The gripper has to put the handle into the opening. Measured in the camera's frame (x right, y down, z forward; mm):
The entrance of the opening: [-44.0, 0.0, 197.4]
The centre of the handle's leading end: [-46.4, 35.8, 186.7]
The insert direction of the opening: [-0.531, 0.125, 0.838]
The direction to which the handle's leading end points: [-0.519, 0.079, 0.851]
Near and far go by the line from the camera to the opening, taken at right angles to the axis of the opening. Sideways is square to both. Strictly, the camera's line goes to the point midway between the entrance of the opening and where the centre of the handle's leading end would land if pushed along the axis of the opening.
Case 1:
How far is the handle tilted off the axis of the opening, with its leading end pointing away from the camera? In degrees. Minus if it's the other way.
1.2

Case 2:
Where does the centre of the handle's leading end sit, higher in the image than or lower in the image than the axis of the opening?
lower

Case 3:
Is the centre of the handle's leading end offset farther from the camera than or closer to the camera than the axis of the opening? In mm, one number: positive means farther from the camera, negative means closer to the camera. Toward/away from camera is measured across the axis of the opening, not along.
-10.8

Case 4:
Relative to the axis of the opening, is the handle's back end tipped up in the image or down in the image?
down
